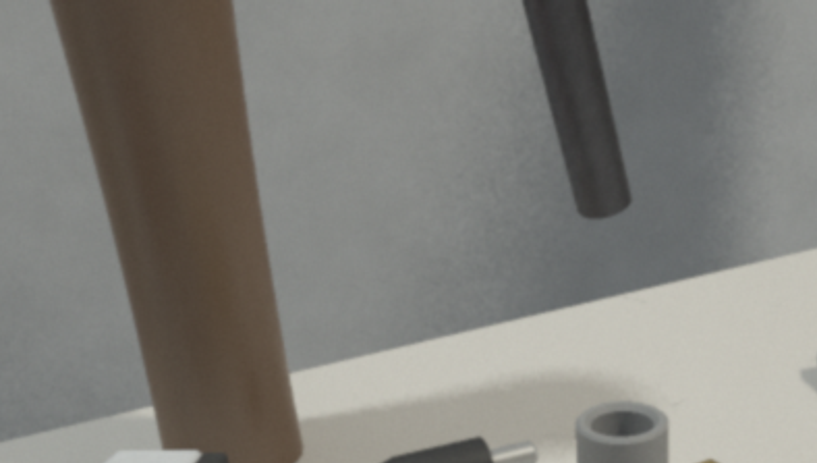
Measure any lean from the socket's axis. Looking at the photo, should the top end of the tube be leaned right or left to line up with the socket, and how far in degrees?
Right, 10.9°
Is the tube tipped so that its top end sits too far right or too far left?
left
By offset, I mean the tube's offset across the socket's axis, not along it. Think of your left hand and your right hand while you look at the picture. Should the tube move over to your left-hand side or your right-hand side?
It should move over to the right-hand side.
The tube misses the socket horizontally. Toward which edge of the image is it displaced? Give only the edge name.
left
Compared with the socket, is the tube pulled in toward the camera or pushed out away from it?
Pushed out
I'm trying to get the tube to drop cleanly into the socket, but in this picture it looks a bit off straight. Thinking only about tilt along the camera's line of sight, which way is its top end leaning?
Toward the camera
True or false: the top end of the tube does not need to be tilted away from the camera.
False
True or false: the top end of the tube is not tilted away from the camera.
True
